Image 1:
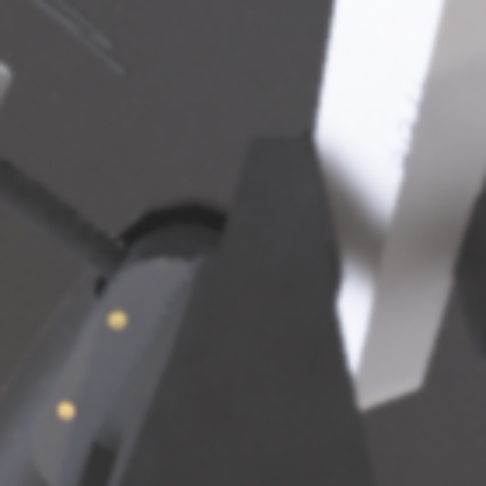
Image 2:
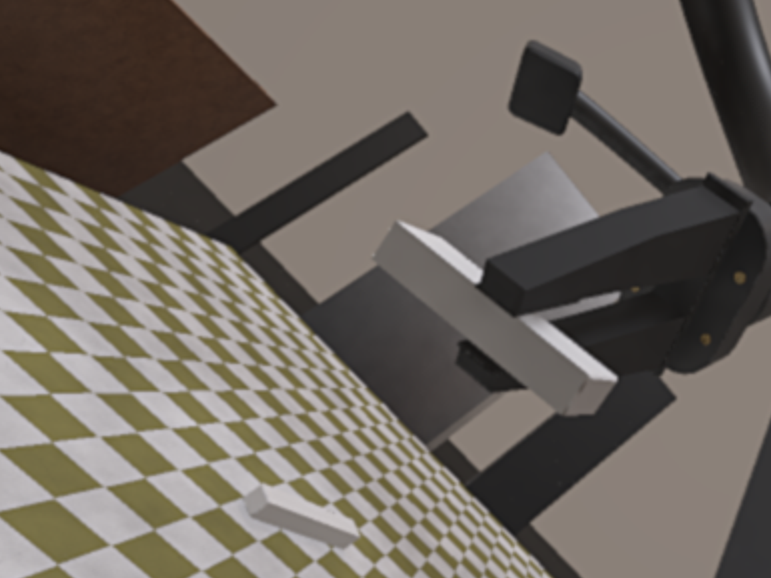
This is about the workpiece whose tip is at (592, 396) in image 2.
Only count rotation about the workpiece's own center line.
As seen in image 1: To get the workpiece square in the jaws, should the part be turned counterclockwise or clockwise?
Clockwise

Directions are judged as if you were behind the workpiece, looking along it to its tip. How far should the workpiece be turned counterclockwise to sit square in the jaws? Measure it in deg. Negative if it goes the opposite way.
-23

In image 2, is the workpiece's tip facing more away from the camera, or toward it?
Toward

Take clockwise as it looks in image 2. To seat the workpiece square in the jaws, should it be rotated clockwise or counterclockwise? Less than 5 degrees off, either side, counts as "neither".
Counterclockwise
